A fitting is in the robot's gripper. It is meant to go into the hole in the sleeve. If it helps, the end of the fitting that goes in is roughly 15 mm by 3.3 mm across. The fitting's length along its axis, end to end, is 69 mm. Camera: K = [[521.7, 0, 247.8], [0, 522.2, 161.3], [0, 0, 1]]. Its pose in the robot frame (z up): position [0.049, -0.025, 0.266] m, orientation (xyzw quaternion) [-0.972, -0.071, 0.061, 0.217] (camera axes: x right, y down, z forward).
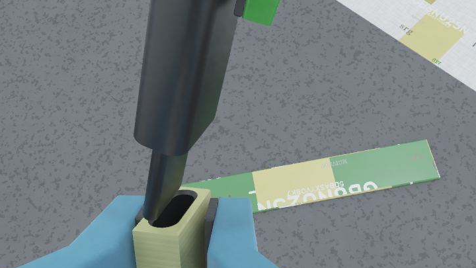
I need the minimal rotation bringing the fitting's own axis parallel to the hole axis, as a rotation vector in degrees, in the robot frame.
[-12, -13, 11]
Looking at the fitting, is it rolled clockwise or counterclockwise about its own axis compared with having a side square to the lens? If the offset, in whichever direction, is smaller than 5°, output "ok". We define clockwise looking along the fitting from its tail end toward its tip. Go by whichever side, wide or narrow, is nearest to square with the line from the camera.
clockwise
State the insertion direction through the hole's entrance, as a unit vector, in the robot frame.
[0.06, -0.66, -0.75]
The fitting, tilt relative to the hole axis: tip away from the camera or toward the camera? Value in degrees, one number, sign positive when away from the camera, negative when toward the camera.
18
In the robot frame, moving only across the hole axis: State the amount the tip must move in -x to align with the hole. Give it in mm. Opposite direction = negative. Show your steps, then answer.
Move right ≈ 2.4 mm, along [0.93, 0.30, -0.19]
Move away from the camera ≈ 5.4 mm, along [-0.35, 0.69, -0.63]
x: 2.4 × 0.93 + 5.4 × -0.35 = 0.3 mm
=> -0.3
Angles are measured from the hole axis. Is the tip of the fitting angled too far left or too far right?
Too far left
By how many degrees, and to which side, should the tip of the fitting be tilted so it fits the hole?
11° to the right
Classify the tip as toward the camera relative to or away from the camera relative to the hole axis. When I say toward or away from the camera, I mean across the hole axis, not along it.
toward
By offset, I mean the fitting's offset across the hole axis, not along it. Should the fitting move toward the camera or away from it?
away
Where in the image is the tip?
(162, 200)
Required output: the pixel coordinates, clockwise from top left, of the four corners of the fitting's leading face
(170, 179), (182, 184), (154, 222), (140, 216)
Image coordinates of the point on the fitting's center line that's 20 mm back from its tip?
(176, 126)
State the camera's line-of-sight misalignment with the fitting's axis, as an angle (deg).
47
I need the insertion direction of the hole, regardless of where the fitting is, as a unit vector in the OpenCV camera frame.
[0.02, 0.92, 0.39]
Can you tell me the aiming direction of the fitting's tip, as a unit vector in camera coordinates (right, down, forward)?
[-0.23, 0.76, 0.61]
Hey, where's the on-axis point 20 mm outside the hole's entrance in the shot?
(167, 125)
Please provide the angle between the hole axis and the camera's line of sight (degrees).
62
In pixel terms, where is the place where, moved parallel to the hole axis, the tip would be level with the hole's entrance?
(164, 219)
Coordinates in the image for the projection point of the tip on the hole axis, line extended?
(172, 188)
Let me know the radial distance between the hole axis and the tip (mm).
5.9
